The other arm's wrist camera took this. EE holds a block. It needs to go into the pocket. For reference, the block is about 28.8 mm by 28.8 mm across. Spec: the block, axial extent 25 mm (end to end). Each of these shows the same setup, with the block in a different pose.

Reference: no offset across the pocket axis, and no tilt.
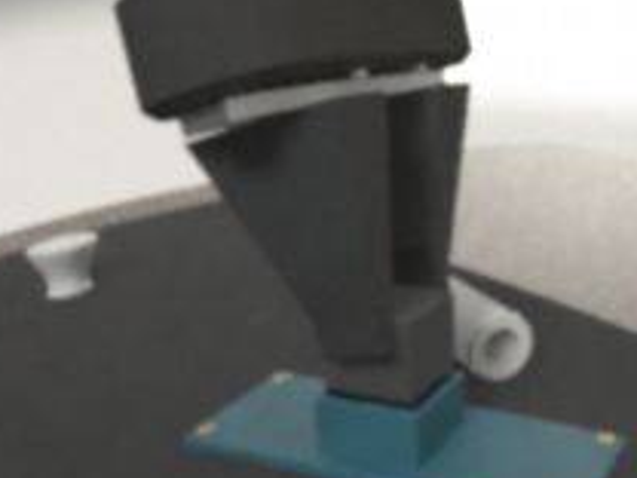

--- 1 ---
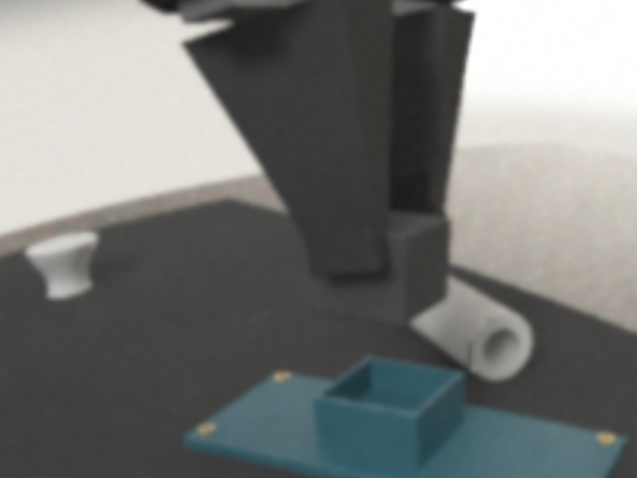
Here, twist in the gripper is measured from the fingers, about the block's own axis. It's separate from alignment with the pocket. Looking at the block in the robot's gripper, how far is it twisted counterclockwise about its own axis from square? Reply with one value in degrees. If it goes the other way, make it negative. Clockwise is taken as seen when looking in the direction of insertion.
0.0

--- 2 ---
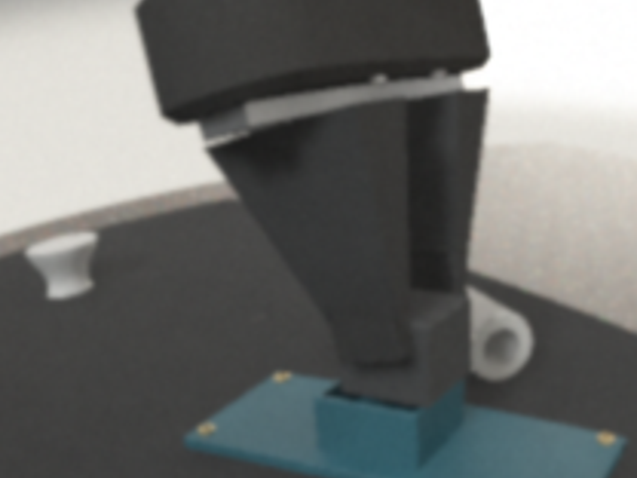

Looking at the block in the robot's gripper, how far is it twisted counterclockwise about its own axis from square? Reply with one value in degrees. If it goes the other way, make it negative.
0.0
